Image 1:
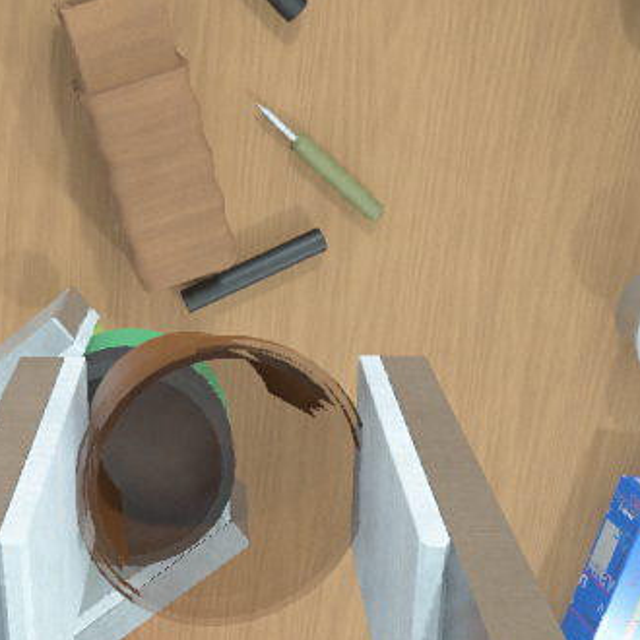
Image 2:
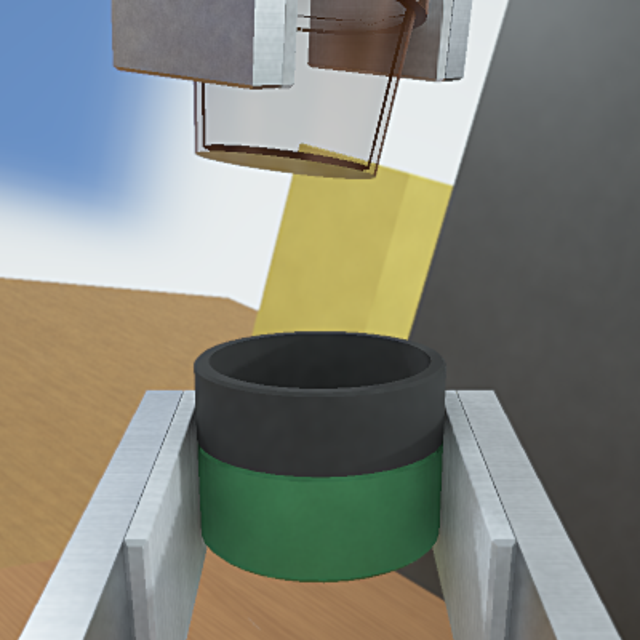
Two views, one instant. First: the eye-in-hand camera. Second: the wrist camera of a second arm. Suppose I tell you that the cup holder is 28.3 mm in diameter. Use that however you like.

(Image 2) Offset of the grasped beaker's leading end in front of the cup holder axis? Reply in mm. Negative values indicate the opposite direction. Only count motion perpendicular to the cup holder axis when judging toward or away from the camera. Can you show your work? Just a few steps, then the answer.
Image 2: leading end at [285, 166], cup holder at [319, 357]
Image 1: leading end at [185, 427], cup holder at [126, 466]
Let g be the gap along the axis, d the offset away from image 2's camera, and s the offset to the right in image 2
s ≈ -4.3 mm
In image 2 it looks 25.8 mm out along the axis: 0.97 g + 0.25 d = 25.8
In image 1 it looks -5.8 mm out along the axis: 0.32 g - 0.7 d + 0.64 s = -5.8
Solving: g = 22.8 mm, d = 14.8 mm
So: -14.8
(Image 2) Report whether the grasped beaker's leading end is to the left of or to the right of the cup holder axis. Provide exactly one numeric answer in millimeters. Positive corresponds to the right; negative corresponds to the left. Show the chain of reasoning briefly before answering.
Leading end at [285, 166], cup holder at [319, 357]
Gap along the axis ≈ 22.9 mm
Pushed straight in, it lands at [287, 332]
Its miss has a component of 31.7 px to the left
Scale that way ≈ 7.39 px/mm
Offset = 31.7 / 7.39 = 4.3 mm
So: -4.3
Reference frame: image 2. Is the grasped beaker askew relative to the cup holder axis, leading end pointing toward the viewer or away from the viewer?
toward
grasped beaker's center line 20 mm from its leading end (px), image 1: [221, 479]
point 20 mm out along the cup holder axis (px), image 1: [120, 515]
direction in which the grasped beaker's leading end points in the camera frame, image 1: [-0.19, -0.28, 0.94]
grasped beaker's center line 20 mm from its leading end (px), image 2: [303, 9]
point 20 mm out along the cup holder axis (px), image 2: [319, 197]
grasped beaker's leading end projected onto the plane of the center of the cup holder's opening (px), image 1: [183, 382]
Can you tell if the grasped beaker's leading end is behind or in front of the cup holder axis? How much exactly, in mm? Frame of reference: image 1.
in front, 13.3 mm
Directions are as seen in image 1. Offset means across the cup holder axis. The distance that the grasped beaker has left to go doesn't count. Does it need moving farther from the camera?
Yes.
